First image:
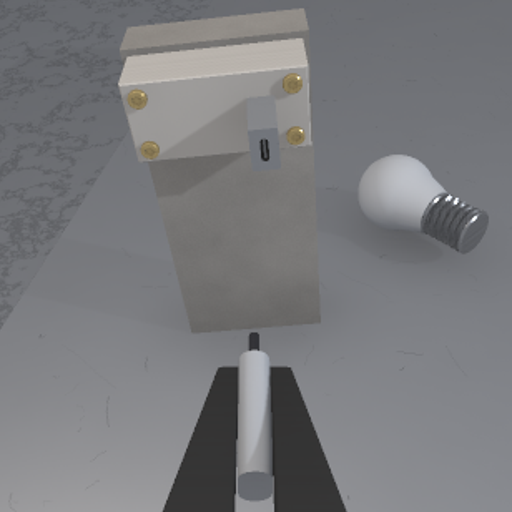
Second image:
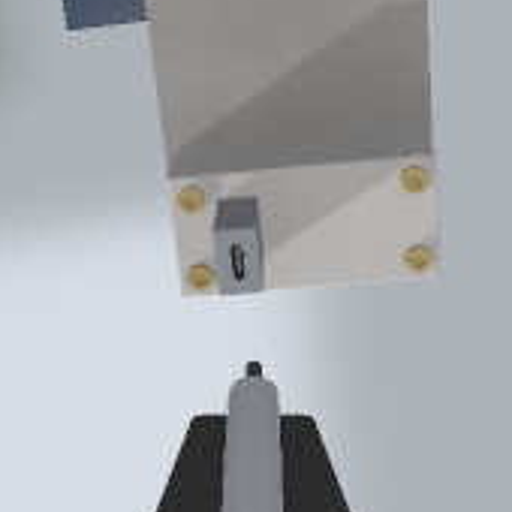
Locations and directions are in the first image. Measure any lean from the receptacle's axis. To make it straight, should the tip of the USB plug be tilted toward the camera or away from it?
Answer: The tip should be tilted 1.6° toward the camera.
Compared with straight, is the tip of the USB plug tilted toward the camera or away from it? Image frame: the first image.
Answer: The tip is tilted 1.6° away from the camera.
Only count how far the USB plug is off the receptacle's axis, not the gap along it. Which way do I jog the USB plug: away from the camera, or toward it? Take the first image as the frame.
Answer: toward
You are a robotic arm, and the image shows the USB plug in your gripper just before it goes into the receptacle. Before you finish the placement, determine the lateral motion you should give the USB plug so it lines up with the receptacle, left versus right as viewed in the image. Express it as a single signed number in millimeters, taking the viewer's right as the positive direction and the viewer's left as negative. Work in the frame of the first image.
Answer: +5.1 mm
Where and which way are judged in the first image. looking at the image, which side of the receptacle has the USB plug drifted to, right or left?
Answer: left
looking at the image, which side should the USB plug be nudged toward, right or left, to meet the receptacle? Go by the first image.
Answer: right
